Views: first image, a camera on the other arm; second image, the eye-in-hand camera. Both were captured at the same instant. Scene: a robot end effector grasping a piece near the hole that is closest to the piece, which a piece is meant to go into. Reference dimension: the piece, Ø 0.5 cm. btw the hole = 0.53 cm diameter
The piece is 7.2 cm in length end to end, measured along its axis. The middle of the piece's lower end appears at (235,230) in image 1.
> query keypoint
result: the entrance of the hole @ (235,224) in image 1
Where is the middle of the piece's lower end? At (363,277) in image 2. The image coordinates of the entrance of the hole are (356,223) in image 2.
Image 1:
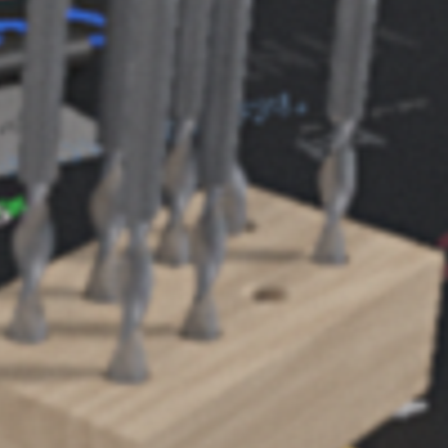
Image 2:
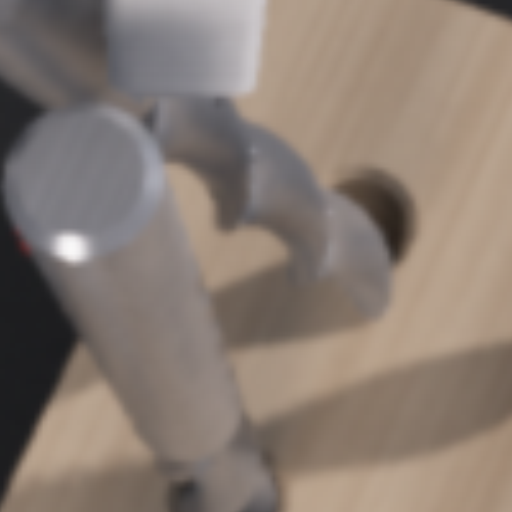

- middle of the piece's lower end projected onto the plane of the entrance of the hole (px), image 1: (234,233)
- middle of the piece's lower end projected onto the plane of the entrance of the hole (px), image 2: (364,279)
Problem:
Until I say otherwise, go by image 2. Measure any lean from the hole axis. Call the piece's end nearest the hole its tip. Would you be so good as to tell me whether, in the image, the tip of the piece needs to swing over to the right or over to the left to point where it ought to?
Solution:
It needs to swing 12° over to the left.
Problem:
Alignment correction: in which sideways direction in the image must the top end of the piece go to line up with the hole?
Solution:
Right
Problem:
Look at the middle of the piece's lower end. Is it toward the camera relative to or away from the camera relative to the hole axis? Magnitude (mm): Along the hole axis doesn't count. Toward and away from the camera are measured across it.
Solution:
toward, 3.1 mm
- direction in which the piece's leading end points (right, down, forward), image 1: [0.11, 0.92, 0.38]
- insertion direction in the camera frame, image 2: [0.18, 0.18, 0.97]
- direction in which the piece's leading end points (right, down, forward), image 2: [0.39, 0.11, 0.92]
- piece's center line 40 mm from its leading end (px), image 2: (104,68)
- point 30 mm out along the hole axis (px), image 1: (254,31)
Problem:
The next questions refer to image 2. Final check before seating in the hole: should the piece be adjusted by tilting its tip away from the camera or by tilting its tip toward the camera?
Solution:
It should be adjusted by tilting its tip 3° toward the camera.
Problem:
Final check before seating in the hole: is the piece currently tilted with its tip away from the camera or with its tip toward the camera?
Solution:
It is tilted with its tip 3° away from the camera.
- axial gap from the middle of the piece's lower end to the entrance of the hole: 0.4 mm
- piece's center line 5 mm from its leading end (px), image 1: (230,199)
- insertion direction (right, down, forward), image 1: [-0.11, 0.93, 0.34]
